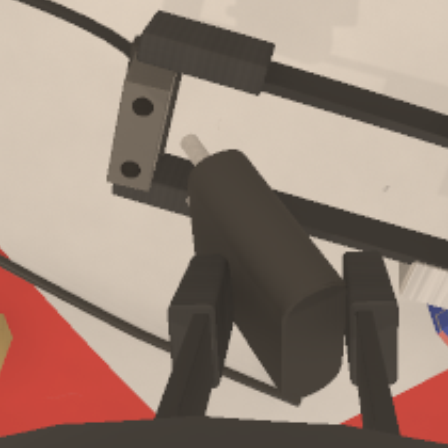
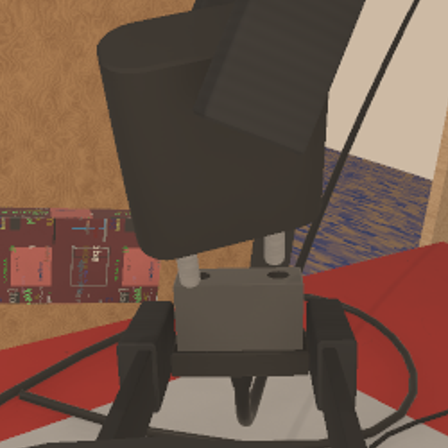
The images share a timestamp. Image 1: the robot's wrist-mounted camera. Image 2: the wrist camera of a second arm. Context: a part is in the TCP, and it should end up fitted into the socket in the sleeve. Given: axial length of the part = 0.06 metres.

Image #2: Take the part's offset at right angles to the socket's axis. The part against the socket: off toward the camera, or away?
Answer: toward the camera
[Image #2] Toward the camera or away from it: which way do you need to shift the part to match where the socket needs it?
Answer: Away
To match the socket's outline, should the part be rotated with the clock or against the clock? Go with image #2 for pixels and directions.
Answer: with
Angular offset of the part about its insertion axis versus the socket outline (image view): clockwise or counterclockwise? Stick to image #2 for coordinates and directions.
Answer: counterclockwise
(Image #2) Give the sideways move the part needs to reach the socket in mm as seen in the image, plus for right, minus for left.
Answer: +1.3 mm
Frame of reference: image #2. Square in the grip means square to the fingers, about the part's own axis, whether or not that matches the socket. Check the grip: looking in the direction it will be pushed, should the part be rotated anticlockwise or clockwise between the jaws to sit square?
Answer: It should be rotated anticlockwise between the jaws.
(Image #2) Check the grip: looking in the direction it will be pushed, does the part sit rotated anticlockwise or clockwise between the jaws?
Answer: It sits rotated clockwise between the jaws.
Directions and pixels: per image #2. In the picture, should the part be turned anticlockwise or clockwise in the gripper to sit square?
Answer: anticlockwise
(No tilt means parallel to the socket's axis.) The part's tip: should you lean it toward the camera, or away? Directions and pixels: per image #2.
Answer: toward
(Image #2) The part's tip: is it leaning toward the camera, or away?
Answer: away
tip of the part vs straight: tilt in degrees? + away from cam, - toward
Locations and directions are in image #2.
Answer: +31°
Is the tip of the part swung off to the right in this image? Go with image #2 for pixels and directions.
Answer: Yes.
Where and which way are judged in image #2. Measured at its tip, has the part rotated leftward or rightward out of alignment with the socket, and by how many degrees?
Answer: Rightward, 2°
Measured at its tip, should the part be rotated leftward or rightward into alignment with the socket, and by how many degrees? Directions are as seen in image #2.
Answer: Leftward, 2°
